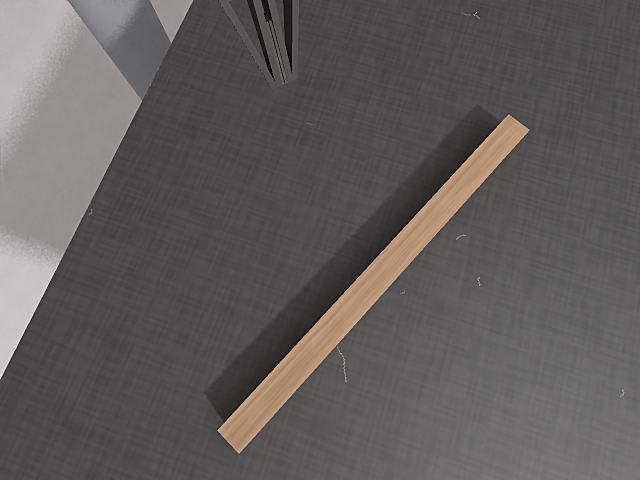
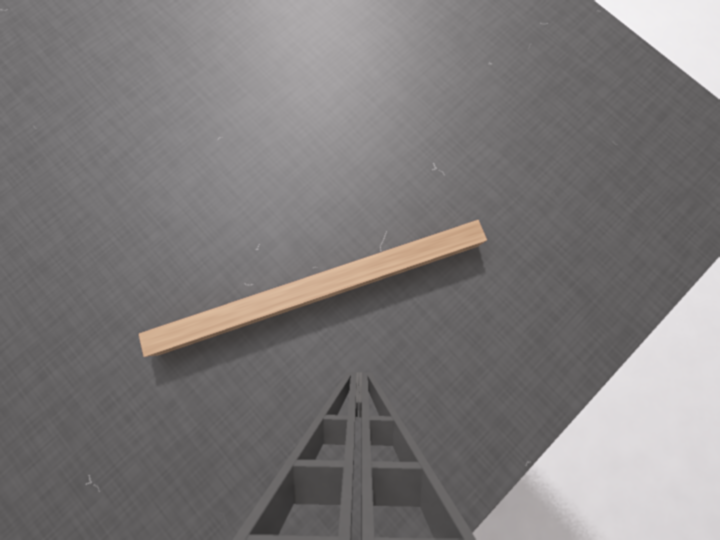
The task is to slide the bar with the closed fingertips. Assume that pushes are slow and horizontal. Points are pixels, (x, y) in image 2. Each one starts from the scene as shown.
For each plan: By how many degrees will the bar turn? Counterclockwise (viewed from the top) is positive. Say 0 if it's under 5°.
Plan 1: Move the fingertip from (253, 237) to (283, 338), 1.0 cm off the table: 19
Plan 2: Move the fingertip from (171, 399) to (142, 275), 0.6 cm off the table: -20
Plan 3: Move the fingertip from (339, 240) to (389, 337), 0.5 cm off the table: -28
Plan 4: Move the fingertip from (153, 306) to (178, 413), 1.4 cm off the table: 22
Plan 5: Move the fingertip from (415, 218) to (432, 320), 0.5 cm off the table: -25
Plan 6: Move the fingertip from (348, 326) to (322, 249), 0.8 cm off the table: 17
